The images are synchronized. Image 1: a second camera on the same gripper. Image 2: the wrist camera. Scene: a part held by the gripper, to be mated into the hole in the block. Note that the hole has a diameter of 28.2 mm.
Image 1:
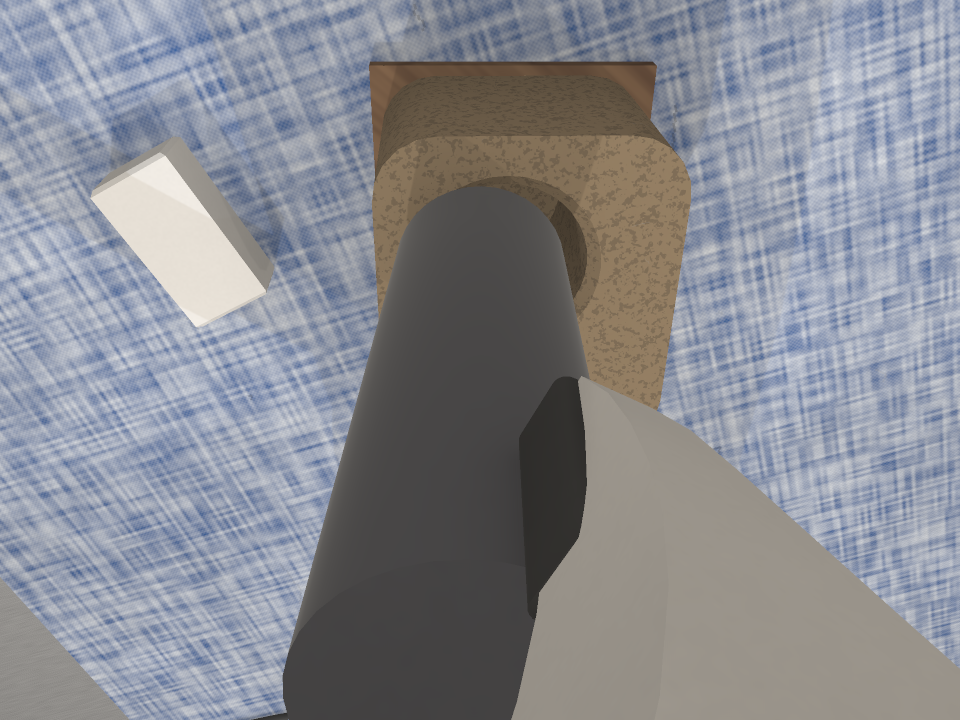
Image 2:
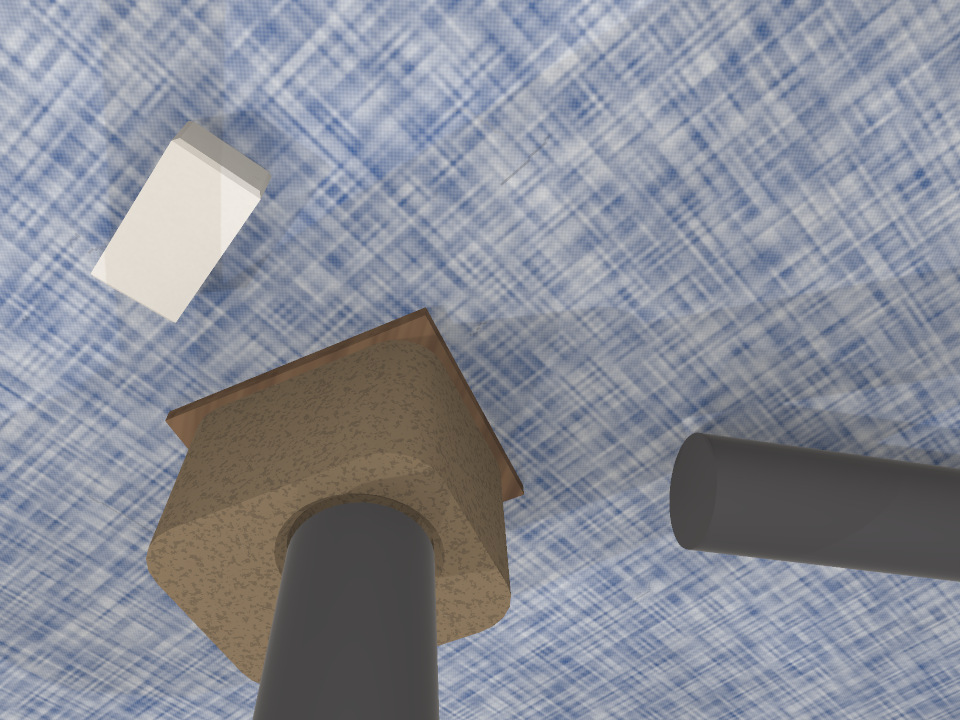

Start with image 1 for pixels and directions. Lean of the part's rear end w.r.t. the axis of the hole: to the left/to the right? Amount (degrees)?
left, 3°

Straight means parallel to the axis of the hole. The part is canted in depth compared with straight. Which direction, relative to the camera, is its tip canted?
Away from the camera

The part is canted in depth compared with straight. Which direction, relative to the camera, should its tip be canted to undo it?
Toward the camera

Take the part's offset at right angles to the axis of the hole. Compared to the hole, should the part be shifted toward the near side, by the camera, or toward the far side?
Toward the far side, 4 mm.

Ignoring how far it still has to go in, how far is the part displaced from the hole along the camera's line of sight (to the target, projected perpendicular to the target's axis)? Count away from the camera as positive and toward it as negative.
-4 mm
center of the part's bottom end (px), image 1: (480, 268)
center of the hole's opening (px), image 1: (505, 268)
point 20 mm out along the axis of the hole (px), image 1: (516, 328)
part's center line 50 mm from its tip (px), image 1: (475, 448)
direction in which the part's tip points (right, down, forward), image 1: [0.01, -0.47, 0.88]
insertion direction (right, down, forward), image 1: [-0.06, -0.53, 0.85]
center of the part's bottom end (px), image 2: (361, 561)
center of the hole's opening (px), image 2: (360, 557)
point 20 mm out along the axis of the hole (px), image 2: (350, 644)
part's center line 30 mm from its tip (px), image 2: (349, 698)
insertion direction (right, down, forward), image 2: [-0.04, -0.54, 0.84]
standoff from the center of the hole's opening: 6 mm
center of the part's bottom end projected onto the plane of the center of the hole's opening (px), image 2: (364, 536)
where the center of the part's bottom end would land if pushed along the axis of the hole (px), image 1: (478, 251)

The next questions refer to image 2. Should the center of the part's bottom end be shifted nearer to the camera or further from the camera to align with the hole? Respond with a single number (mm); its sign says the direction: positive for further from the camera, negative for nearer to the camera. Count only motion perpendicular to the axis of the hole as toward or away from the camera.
6

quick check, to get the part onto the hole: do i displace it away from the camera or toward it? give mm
away from the camera, 6 mm
